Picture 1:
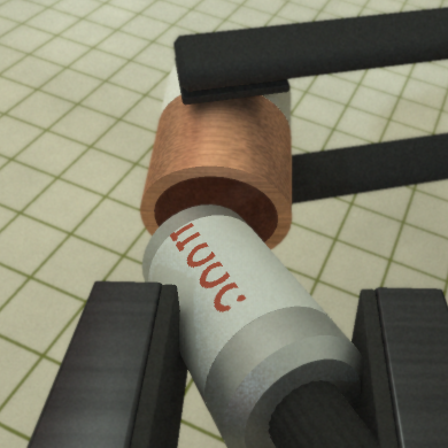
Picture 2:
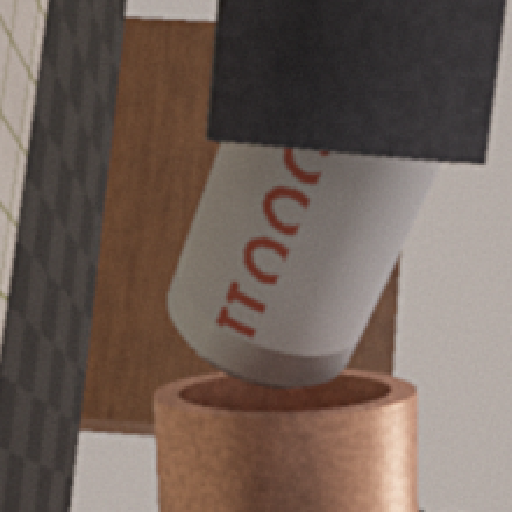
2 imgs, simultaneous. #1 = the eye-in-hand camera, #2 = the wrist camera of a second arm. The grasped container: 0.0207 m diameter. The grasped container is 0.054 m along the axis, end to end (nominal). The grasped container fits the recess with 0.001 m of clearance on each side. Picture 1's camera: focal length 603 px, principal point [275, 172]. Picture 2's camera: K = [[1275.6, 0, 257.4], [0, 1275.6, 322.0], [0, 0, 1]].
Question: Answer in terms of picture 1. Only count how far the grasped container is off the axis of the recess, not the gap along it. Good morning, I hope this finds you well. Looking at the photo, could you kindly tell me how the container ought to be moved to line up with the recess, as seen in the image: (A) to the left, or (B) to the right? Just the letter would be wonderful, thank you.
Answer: B
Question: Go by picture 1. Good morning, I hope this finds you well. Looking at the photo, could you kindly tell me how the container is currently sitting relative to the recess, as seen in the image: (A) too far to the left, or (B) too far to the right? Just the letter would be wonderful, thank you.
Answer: A
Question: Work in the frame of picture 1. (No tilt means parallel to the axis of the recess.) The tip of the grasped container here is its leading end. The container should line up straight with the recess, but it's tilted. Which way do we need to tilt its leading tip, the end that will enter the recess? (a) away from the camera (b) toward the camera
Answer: b
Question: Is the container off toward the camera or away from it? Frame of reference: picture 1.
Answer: away
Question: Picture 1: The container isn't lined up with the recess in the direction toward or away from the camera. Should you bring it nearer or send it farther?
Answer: Nearer
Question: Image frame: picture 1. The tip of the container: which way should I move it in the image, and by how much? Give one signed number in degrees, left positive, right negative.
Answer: -23°
